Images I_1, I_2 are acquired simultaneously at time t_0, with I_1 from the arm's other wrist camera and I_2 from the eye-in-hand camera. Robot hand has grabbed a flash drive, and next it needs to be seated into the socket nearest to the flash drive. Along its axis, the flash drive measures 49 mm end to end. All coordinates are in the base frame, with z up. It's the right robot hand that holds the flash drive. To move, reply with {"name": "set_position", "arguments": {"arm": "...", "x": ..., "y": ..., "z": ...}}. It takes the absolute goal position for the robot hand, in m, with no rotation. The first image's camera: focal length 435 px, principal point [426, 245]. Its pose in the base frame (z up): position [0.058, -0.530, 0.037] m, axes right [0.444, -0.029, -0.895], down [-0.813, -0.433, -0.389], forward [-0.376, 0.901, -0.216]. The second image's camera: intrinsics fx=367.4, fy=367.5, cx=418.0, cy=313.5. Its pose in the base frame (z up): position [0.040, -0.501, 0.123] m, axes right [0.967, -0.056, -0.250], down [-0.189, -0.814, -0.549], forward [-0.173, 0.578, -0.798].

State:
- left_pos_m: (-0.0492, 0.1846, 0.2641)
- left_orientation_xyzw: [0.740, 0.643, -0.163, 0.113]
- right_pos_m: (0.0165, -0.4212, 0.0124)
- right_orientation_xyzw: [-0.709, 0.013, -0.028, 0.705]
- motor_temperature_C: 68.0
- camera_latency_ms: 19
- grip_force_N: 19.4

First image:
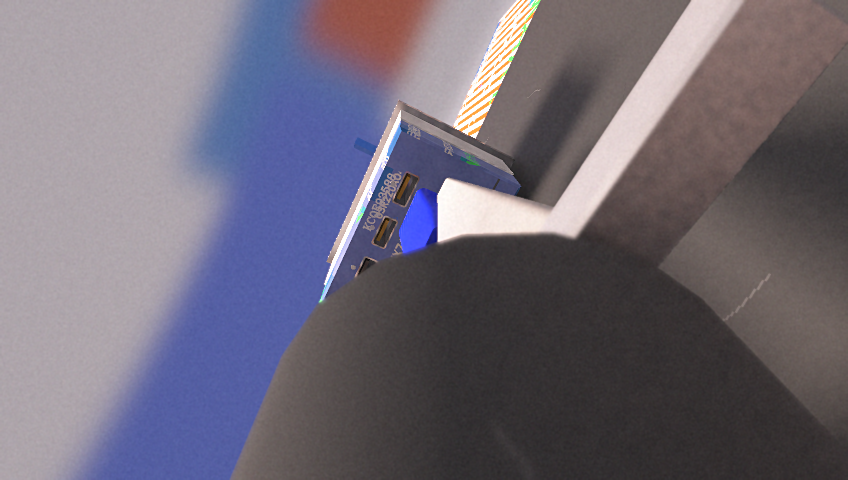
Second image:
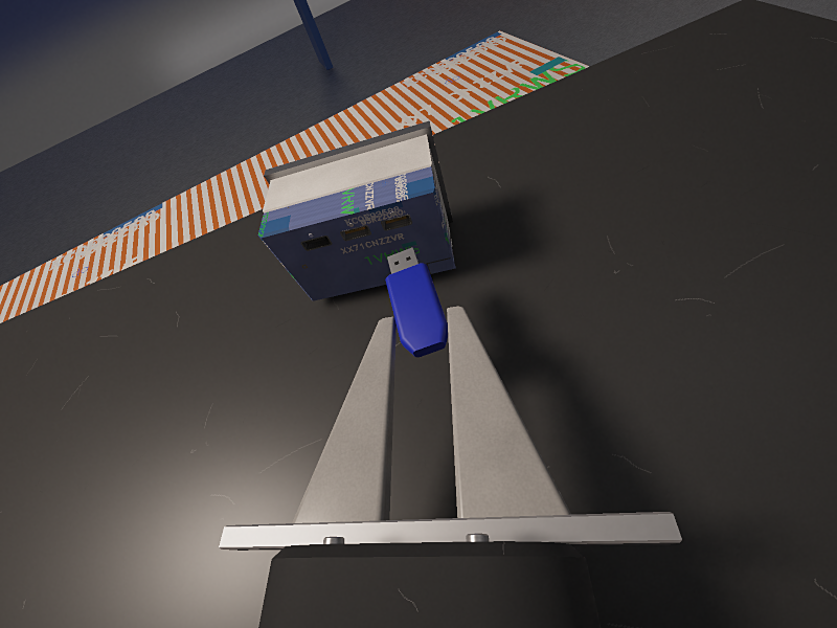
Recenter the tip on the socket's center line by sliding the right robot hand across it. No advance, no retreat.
{"name": "set_position", "arguments": {"arm": "right", "x": 0.0163, "y": -0.4212, "z": 0.0164}}
